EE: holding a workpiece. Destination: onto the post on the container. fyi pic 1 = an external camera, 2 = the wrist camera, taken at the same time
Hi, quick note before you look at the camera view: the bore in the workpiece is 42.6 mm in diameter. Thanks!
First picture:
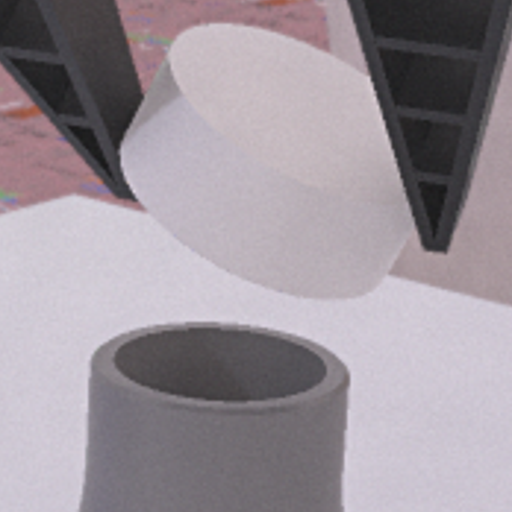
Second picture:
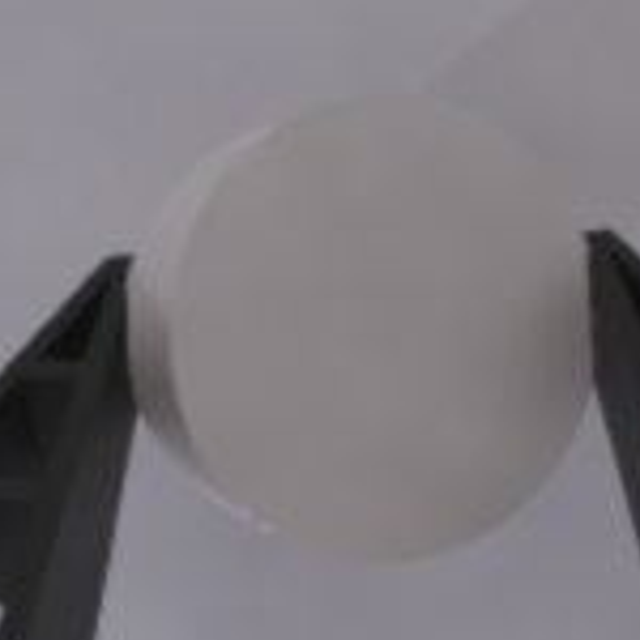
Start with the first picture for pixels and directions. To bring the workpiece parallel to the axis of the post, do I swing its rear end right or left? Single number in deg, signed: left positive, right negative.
+22
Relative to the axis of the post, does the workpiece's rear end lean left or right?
Right
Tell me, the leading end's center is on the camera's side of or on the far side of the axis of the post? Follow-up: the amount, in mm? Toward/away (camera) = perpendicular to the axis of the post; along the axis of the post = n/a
Camera's side, 2.5 mm
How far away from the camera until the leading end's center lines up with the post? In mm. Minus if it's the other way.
+2.5
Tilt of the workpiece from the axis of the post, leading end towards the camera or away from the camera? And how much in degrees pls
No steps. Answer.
Away, 12°
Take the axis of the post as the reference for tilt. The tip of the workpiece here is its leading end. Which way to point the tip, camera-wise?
Toward the camera.
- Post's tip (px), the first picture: (220, 363)
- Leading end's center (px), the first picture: (254, 207)
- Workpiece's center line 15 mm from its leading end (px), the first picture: (295, 132)
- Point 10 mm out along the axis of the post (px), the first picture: (223, 305)
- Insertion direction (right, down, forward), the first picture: [-0.03, 0.96, 0.29]
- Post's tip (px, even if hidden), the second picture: (299, 324)
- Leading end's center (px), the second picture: (326, 326)
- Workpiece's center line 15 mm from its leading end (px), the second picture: (386, 328)
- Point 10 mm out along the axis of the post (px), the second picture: (294, 323)
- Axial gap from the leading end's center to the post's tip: 27.6 mm
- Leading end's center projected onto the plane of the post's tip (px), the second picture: (333, 330)
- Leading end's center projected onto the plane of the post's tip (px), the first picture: (244, 370)
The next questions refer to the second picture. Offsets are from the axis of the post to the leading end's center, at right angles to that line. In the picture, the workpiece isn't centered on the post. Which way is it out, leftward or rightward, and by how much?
Rightward, 4.7 mm
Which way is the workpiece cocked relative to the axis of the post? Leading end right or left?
Left
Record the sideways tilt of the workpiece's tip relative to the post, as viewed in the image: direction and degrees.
Left, 25°
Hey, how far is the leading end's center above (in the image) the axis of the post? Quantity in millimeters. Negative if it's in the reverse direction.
-0.7
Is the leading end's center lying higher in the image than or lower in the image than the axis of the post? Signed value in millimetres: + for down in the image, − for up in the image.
+0.7
